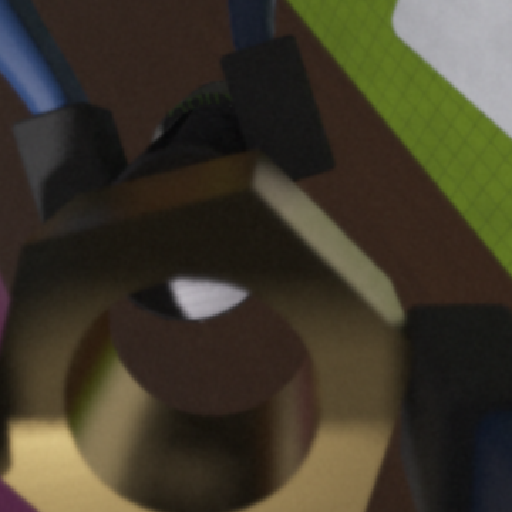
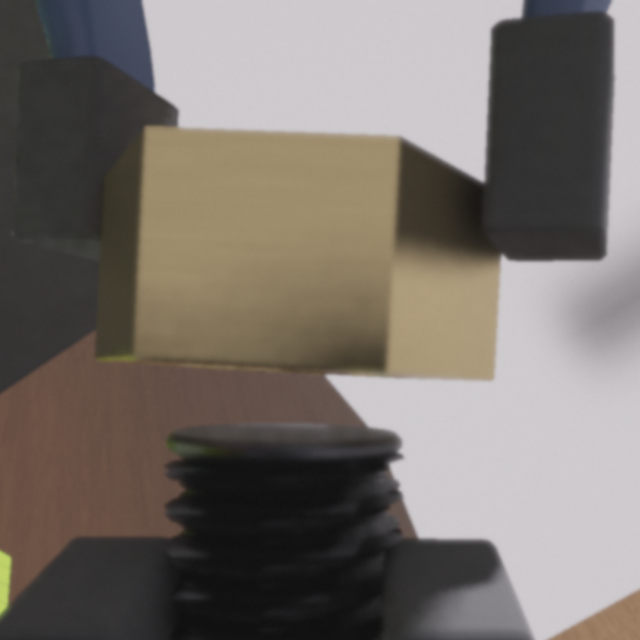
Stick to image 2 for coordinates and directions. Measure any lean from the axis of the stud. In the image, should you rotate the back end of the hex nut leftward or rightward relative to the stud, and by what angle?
Leftward, 2°
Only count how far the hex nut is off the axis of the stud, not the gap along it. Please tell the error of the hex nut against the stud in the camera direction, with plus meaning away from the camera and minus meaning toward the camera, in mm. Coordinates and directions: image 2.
+10 mm
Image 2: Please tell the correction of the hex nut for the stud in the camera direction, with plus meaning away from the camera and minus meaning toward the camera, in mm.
-10 mm
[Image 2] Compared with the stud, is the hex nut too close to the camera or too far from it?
Too far
